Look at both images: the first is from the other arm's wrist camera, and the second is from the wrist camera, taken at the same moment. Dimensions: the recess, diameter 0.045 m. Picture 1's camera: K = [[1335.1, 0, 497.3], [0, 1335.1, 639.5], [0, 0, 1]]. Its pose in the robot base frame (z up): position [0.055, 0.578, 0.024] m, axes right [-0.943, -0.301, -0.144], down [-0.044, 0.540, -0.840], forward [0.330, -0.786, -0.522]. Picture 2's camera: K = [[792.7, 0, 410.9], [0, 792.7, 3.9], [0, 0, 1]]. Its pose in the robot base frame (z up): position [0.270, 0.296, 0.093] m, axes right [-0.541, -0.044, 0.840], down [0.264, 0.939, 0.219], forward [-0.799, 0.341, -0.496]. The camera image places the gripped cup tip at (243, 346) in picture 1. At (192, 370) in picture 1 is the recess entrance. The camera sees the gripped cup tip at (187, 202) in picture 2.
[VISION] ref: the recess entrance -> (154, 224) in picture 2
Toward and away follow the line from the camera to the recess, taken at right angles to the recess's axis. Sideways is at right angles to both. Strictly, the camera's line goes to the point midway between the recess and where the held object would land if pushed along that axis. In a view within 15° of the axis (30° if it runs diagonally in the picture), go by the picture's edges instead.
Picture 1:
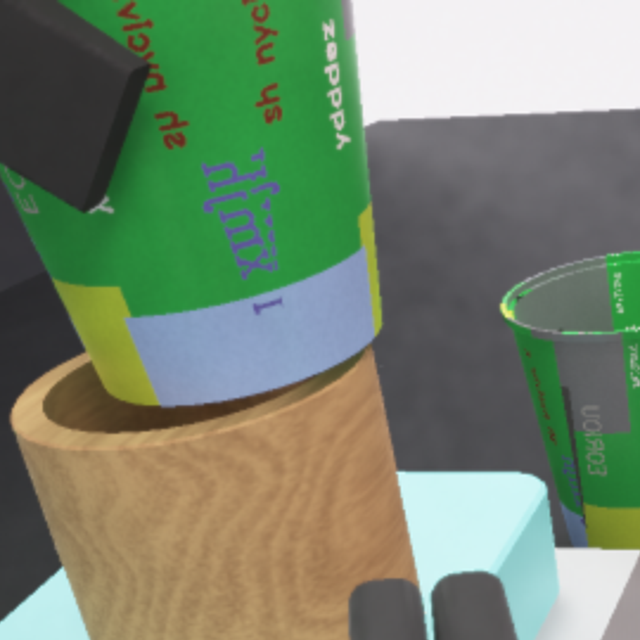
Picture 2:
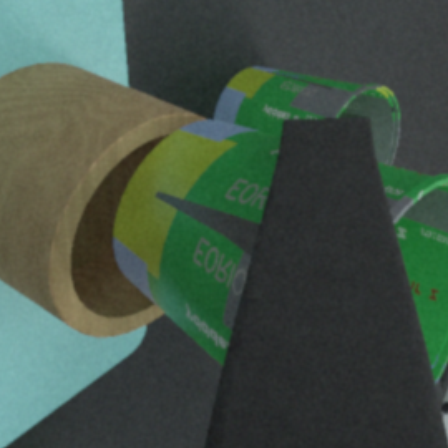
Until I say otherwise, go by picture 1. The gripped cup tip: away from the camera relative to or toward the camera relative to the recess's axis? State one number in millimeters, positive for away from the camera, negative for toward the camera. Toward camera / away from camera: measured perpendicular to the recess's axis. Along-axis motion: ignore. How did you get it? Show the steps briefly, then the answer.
Picture 1: tip at (243, 346), recess at (192, 370)
Picture 2: tip at (187, 202), recess at (154, 224)
Let g be the gap along the axis, d the offset away from picture 1's camera, and s the offset to the right in picture 1
s ≈ 8.3 mm
In picture 1 it looks 1.7 mm out along the axis: 0.95 g + 0.31 d - 0.01 s = 1.7
In picture 2 it looks 4.2 mm out along the axis: 0.76 g - 0.64 d + 0.1 s = 4.2
Solving: g = 2.6 mm, d = -2.2 mm
Answer: -2.2
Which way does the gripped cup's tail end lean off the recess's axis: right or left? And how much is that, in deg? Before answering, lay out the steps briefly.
Tip at (243, 346)
30 mm back along its center line: (185, 139)
If it were straight, that would be at (190, 138)
The difference has a component of 5.3 px left
At about 7.36 px/mm, that's 5.3 / 7.36 = 0.7 mm
Its tail end leans asin(0.7 / 30) = 1° that way, so its tip points right
Answer: Left, 1°
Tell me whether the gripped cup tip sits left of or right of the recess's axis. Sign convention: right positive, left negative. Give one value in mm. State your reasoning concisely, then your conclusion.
Tip at (243, 346), recess at (192, 370)
Gap along the axis ≈ 2.6 mm
Pushed straight in, it lands at (247, 363)
Its miss has a component of 55.7 px right
Scale that way ≈ 6.73 px/mm
Offset = 55.7 / 6.73 = 8.3 mm
Answer: +8.3
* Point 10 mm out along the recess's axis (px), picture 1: (174, 306)
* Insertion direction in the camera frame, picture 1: [0.14, 0.84, 0.52]
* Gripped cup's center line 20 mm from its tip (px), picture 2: (246, 234)
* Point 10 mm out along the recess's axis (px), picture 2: (183, 239)
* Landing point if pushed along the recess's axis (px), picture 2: (180, 199)
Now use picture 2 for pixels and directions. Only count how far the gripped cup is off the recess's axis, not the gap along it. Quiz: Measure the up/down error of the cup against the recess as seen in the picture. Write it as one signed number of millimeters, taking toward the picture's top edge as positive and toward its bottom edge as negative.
+7.7 mm
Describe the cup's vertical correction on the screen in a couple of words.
Move it down
